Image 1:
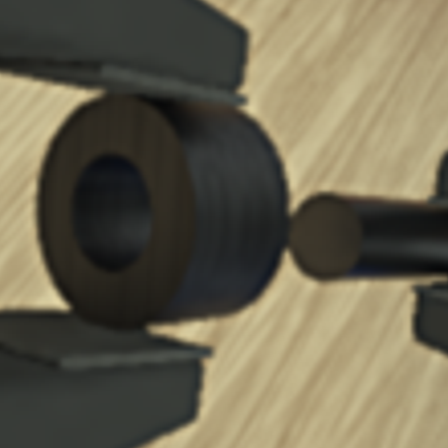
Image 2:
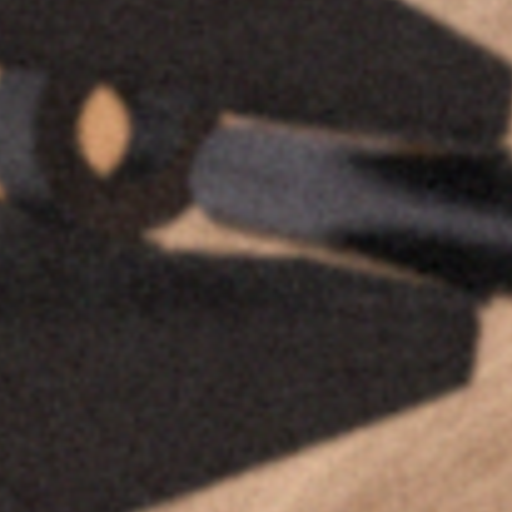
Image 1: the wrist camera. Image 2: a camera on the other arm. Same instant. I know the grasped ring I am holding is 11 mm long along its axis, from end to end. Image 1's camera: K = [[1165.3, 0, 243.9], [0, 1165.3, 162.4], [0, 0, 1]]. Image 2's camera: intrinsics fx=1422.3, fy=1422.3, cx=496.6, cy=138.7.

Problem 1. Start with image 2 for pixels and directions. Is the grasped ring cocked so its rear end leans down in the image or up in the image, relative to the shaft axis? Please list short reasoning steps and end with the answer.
Leading end at (132, 130)
10 mm back along its center line: (86, 130)
If it were straight, that would be at (81, 122)
The difference has a component of 7.1 px down in the image
At about 10.52 px/mm, that's 7.1 / 10.52 = 0.7 mm
Its rear end leans asin(0.7 / 10) = 4° that way, so its leading end points up in the image
=> down

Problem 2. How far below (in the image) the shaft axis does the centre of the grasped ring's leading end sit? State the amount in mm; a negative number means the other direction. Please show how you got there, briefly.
Leading end at (132, 130), shaft at (242, 177)
Gap along the axis ≈ 18.6 mm
Pushed straight on, it lands at (245, 149)
Its miss has a component of 27.6 px up in the image
Scale that way ≈ 12.47 px/mm
Offset = 27.6 / 12.47 = 2.2 mm
=> -2.2

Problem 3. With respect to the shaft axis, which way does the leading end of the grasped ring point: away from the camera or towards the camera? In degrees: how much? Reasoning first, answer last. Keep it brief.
Leading end at (132, 130)
10 mm back along its center line: (86, 130)
If it were straight, that would be at (81, 122)
The difference has a component of 5.7 px away from the camera
At about 9.77 px/mm, that's 5.7 / 9.77 = 0.6 mm
Its rear end leans asin(0.6 / 10) = 3° that way, so its leading end points towards the camera
=> 3° towards
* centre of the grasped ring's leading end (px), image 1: (209, 208)
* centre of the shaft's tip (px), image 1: (323, 237)
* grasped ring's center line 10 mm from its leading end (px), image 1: (123, 212)
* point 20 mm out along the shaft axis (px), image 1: (193, 233)
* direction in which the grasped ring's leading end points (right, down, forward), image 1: [0.66, 0.00, 0.75]
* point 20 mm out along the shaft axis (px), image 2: (122, 154)
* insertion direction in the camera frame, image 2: [0.67, 0.08, -0.73]
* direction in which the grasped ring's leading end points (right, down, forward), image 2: [0.64, 0.01, -0.77]
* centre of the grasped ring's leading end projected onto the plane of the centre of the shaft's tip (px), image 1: (328, 215)
